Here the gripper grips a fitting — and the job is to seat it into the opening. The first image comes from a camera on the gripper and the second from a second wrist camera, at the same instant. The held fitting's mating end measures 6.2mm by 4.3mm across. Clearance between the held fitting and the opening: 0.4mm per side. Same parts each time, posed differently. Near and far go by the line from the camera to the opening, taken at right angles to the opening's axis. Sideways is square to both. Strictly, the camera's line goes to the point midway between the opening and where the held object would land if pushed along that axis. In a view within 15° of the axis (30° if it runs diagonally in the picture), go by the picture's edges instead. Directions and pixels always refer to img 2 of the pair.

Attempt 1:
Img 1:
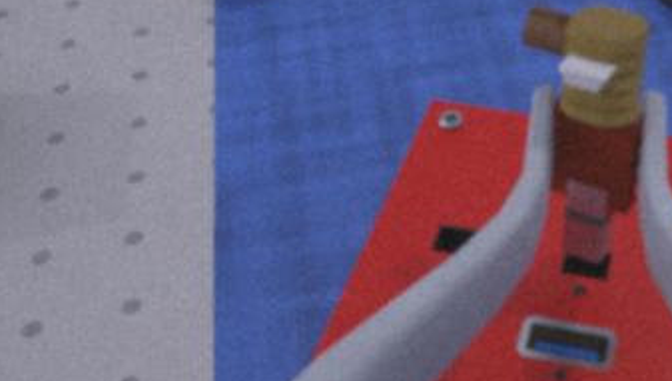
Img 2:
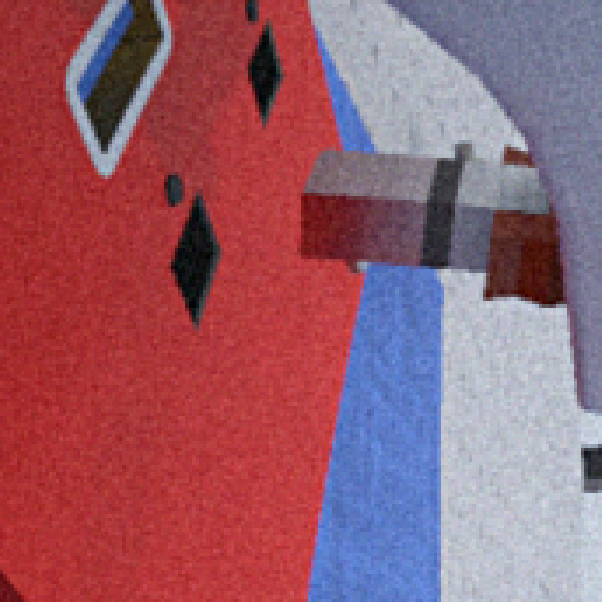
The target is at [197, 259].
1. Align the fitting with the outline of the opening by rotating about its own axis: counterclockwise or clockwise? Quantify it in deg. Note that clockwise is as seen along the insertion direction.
Counterclockwise, 12.8 deg

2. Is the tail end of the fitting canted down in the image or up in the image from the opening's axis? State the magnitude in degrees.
Down, 9.8 deg

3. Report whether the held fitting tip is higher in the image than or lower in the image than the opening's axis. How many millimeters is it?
Higher, 2.6 mm

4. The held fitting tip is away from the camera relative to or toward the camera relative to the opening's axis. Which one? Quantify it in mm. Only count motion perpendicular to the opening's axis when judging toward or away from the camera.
Toward, 2.5 mm

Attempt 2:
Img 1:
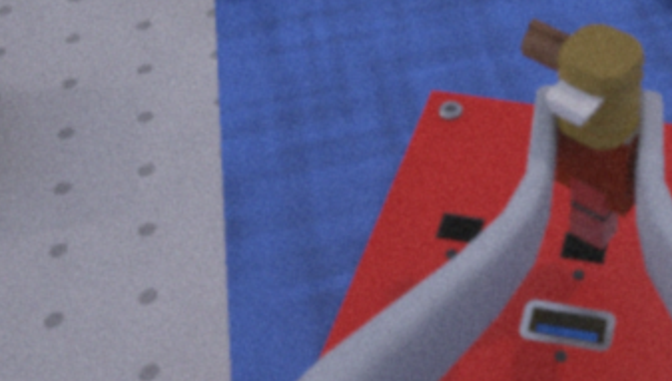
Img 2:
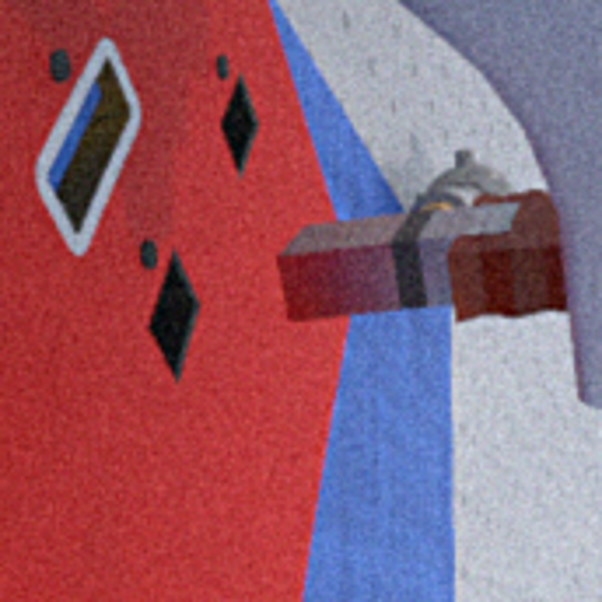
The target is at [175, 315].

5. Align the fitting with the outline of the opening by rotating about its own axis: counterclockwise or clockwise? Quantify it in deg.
Counterclockwise, 23.7 deg

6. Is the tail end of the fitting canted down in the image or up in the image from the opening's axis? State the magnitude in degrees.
0.0 deg

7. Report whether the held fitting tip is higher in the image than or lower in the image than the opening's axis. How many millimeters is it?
Higher, 1.6 mm

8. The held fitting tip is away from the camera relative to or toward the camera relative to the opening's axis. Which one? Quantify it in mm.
Toward, 3.9 mm

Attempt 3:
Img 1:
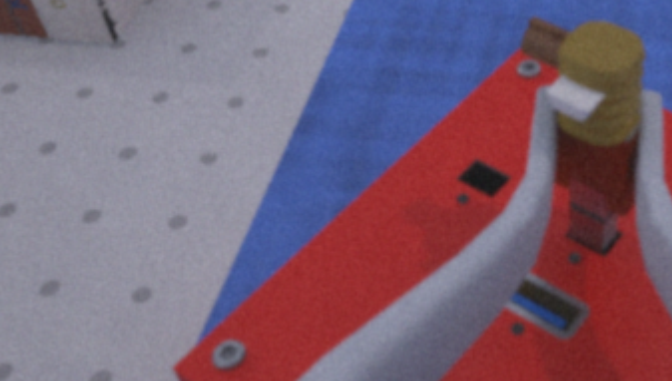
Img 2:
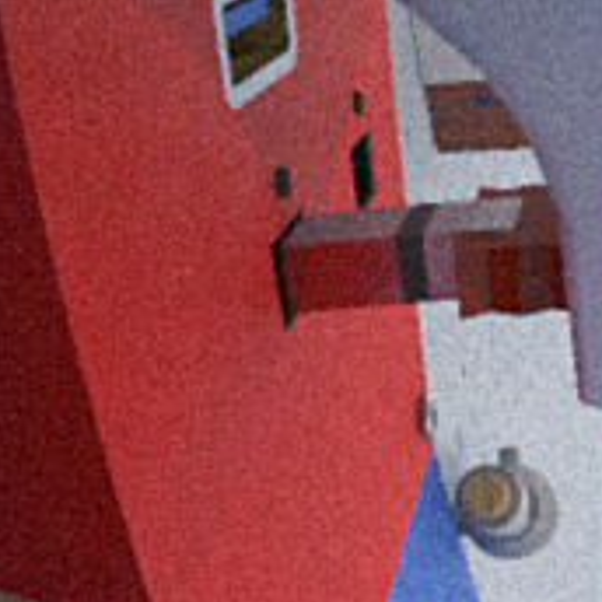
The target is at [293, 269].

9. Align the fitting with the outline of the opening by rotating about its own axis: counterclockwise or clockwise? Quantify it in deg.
0.0 deg

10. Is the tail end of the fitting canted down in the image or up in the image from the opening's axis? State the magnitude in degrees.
0.0 deg

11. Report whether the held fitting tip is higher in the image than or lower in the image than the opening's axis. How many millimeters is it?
Higher, 0.4 mm

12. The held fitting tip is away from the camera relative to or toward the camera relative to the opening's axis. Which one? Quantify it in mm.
0.0 mm

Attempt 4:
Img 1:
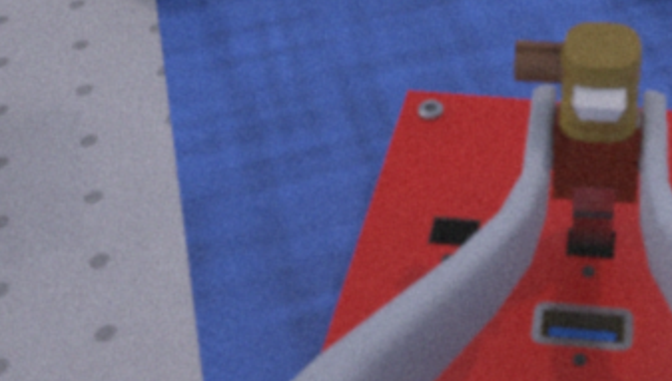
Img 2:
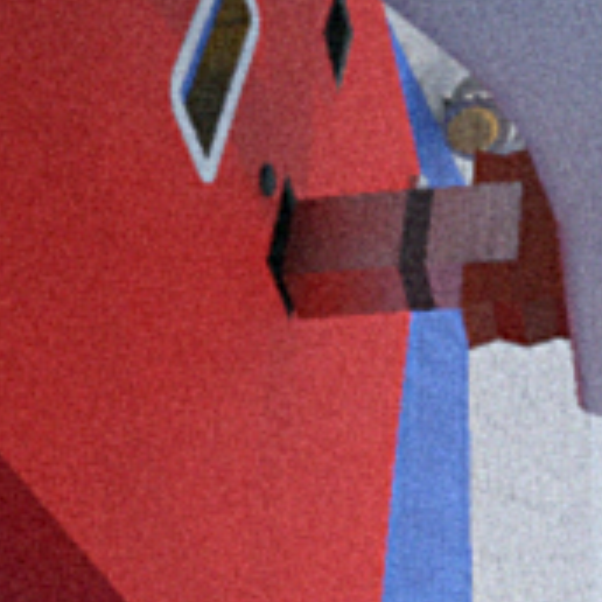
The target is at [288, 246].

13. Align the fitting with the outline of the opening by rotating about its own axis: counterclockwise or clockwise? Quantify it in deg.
Clockwise, 1.9 deg

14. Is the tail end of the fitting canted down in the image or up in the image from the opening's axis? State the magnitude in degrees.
Down, 0.5 deg

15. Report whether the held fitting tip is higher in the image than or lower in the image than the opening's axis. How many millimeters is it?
Lower, 0.9 mm

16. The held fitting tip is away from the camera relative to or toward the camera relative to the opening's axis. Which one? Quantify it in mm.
Away, 0.9 mm

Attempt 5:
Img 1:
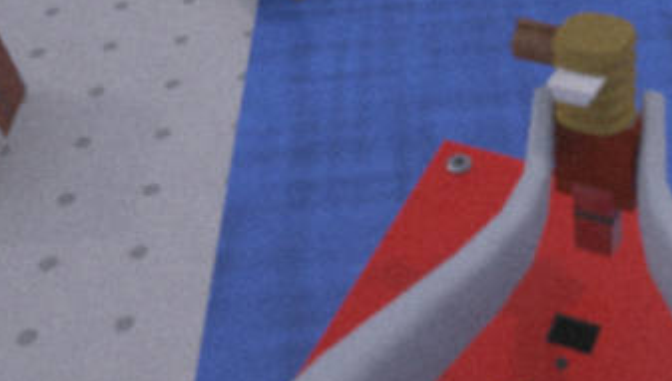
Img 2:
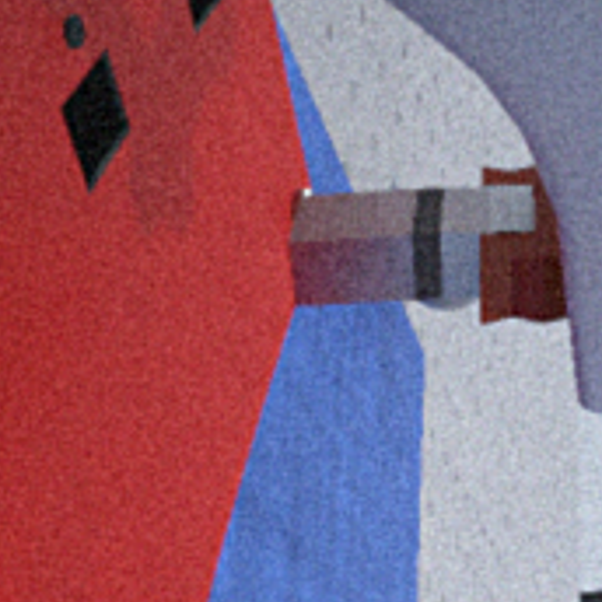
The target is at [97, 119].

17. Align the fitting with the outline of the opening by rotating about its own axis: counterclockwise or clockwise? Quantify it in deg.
Counterclockwise, 5.2 deg

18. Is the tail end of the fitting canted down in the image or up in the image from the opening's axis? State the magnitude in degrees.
Down, 2.3 deg

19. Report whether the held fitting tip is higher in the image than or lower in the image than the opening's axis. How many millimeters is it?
Lower, 9.5 mm

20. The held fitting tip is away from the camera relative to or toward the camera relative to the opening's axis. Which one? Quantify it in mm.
Away, 4.7 mm

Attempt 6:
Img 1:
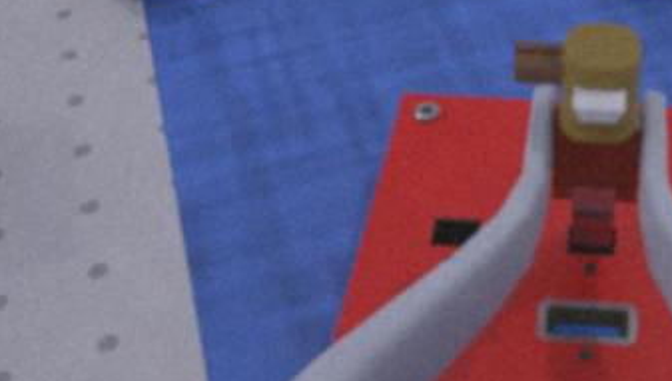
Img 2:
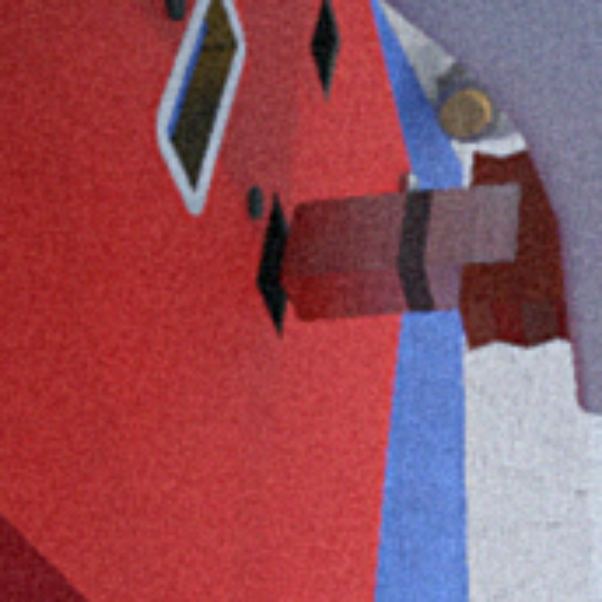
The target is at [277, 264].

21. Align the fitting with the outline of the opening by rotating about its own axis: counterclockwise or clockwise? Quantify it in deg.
0.0 deg

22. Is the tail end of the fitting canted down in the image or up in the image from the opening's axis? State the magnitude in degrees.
0.0 deg

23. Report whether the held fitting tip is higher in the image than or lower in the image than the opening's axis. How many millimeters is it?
0.0 mm

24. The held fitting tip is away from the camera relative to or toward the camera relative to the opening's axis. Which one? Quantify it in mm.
0.0 mm
